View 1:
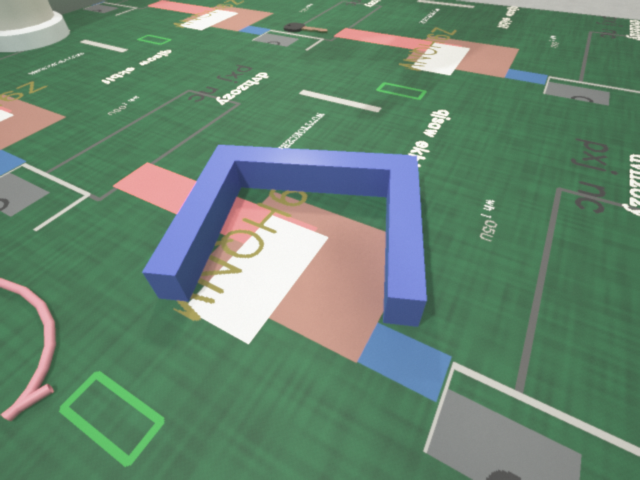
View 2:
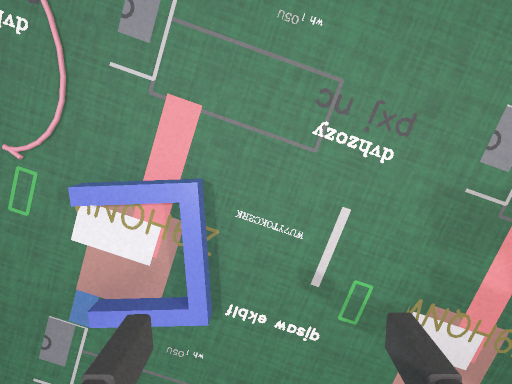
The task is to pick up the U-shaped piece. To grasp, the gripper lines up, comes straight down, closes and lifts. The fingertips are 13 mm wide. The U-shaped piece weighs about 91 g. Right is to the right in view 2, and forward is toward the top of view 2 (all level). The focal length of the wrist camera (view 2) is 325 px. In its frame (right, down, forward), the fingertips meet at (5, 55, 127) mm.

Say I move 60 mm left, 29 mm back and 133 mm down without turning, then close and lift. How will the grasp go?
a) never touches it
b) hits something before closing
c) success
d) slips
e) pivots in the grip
a
